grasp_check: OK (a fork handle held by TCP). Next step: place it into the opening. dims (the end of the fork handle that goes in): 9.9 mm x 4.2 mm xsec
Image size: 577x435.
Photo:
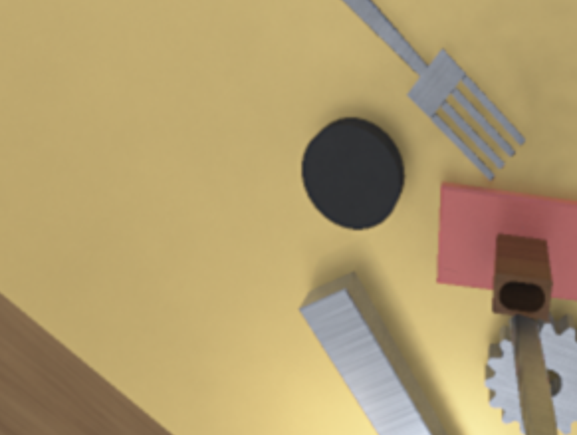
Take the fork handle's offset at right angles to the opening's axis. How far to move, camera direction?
6.3 mm toward the camera.

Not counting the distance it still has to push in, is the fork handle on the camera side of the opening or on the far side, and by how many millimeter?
On the far side, 6.3 mm.

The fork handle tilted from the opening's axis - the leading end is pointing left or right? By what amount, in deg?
left, 3°

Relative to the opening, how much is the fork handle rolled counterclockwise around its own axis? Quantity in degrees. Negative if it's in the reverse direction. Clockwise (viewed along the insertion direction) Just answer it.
-13

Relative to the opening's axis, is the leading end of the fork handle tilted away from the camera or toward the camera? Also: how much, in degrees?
toward, 4°

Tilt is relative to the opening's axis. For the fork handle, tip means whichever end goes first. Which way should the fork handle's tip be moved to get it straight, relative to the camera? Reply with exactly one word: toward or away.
away

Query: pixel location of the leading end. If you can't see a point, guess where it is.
[522, 318]

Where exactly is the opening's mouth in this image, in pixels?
[522, 297]

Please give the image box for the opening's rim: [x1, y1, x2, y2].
[498, 281, 545, 312]

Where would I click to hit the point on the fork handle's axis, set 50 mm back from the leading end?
[535, 396]

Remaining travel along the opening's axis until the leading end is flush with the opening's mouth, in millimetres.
2.6 mm

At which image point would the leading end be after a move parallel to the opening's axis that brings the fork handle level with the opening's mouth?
[522, 315]
